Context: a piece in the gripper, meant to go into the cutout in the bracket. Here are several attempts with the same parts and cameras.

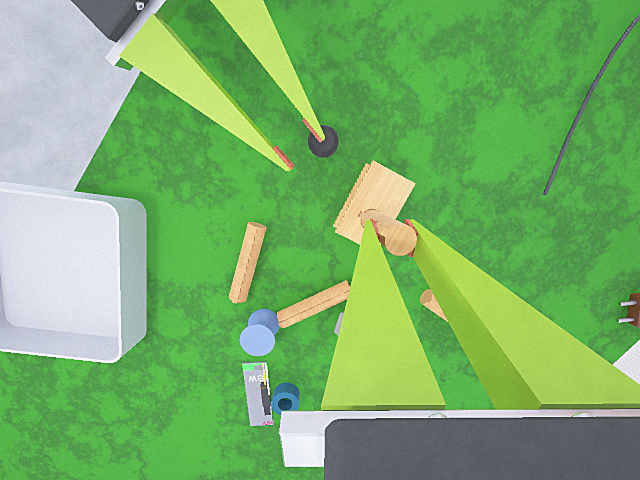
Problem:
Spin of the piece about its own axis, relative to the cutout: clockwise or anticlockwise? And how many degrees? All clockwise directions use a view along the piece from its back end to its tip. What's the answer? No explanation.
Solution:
0°

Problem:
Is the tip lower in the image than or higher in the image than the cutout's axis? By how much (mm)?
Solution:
0 mm

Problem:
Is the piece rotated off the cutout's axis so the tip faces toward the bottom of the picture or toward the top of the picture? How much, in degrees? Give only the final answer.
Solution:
0°
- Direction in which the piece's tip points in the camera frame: [-0.01, -0.21, 0.98]

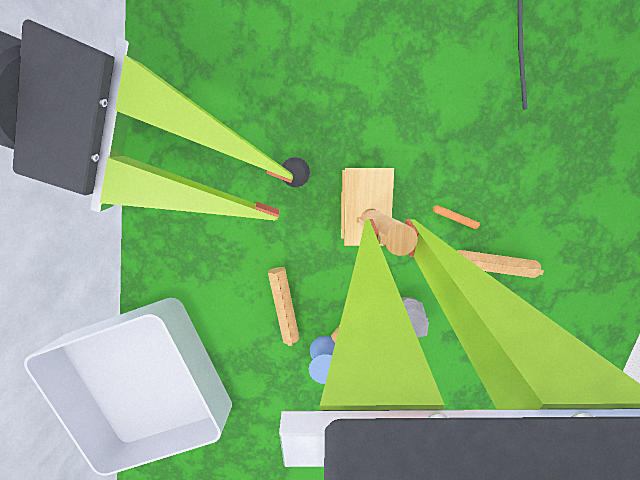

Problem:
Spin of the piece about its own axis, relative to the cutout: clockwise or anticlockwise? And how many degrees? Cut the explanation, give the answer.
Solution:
0°

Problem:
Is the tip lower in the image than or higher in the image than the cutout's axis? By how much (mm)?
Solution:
0 mm

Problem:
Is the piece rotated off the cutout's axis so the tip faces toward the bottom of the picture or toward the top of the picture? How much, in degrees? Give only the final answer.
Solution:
0°
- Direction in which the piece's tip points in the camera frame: [-0.01, -0.21, 0.98]

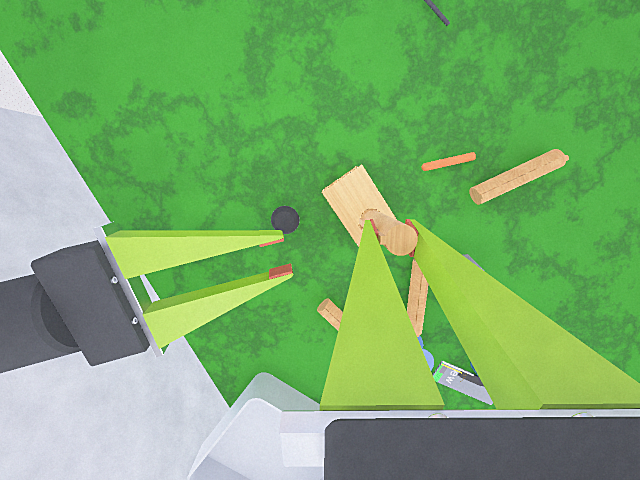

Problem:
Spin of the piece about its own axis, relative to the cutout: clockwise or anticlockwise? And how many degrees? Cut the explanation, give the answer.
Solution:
34° clockwise

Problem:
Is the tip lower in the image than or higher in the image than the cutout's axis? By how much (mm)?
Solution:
0 mm

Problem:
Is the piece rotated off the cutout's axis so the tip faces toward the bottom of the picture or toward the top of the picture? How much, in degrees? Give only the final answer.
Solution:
1° down
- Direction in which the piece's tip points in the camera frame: [-0.01, -0.21, 0.98]

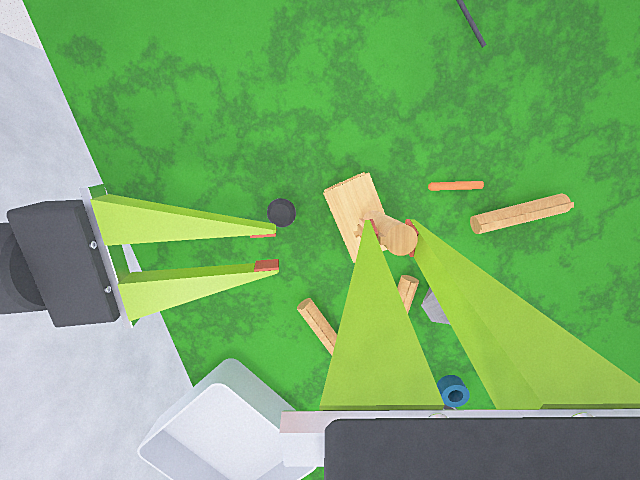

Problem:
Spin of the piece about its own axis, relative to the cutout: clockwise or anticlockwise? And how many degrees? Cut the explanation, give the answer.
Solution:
21° clockwise

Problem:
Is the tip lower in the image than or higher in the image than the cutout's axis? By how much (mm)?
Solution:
8 mm higher

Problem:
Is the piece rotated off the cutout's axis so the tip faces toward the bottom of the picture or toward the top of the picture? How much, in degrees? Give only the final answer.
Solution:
3° down
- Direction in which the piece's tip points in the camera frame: [-0.01, -0.21, 0.98]
